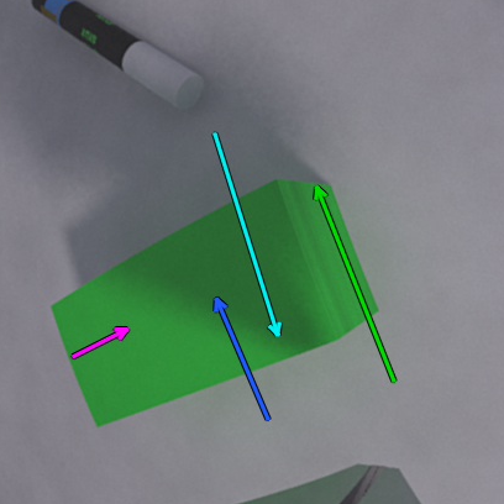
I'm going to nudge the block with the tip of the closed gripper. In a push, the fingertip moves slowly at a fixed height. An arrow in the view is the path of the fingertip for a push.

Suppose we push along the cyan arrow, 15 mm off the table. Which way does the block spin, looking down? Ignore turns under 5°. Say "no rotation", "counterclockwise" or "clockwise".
clockwise
